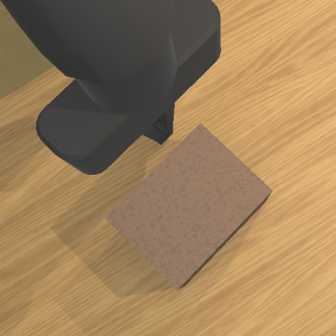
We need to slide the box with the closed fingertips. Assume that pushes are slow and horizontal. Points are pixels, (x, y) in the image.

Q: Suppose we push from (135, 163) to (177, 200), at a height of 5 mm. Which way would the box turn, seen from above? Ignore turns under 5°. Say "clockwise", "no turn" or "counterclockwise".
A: no turn
